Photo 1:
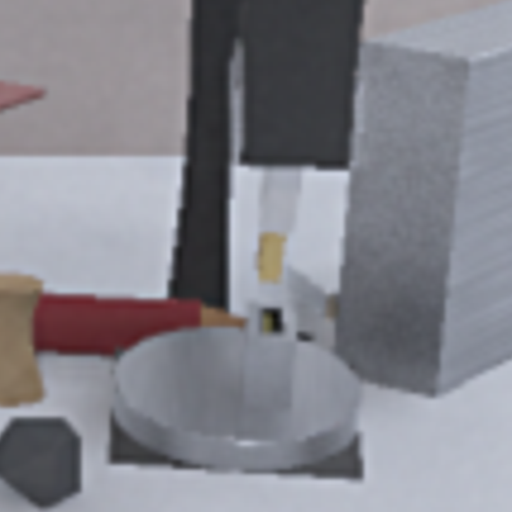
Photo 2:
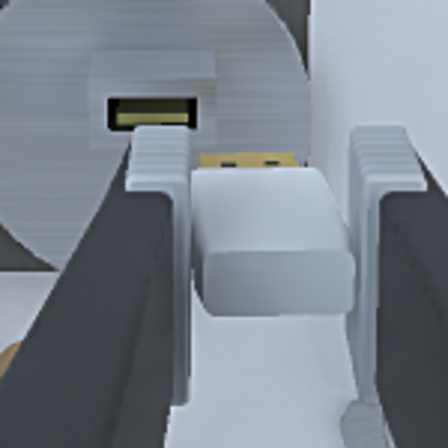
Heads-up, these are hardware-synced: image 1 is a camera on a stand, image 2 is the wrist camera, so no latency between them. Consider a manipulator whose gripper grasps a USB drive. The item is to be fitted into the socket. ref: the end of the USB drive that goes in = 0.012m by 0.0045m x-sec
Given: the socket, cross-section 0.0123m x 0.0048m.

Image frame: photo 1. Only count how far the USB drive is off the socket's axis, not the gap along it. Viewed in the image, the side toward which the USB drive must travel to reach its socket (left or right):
Right
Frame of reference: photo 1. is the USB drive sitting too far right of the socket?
no
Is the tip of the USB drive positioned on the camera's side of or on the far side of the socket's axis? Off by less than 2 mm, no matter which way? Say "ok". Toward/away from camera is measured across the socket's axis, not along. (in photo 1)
Camera's side
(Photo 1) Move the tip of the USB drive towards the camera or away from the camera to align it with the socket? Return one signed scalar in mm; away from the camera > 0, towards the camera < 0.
12.2
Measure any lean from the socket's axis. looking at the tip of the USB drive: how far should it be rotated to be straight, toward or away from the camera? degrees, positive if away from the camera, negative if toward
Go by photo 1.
-1.6°
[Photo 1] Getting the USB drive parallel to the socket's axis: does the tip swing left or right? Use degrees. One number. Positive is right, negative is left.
2.6
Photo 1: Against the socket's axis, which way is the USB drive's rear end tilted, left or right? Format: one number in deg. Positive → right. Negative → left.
2.6
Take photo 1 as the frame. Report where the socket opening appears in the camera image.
(271, 321)
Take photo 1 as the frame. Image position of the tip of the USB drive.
(268, 269)
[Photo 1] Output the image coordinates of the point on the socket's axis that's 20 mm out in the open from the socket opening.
(279, 234)
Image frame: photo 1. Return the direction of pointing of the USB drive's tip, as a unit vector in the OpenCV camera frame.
[-0.10, 0.88, 0.46]
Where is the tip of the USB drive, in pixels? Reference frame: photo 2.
(246, 169)
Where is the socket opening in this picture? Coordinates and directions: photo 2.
(152, 113)
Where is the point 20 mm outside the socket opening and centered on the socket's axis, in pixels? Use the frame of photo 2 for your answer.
(150, 158)
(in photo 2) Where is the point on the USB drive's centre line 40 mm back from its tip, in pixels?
(277, 276)
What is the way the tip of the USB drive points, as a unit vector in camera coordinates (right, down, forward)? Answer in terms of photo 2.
[-0.05, -0.12, 0.99]
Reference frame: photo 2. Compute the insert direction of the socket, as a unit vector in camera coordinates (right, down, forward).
[-0.02, -0.16, 0.99]
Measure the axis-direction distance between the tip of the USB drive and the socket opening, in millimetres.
17.5 mm
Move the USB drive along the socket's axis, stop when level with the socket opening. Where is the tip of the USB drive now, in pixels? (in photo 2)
(240, 130)
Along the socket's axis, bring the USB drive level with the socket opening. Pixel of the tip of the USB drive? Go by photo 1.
(261, 346)
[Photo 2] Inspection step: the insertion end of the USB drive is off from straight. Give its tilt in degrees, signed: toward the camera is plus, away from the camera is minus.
-2.4°
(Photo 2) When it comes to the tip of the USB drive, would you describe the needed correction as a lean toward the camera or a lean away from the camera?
Toward
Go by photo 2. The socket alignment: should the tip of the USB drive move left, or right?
Left
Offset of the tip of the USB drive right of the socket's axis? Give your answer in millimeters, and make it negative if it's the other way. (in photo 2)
11.9
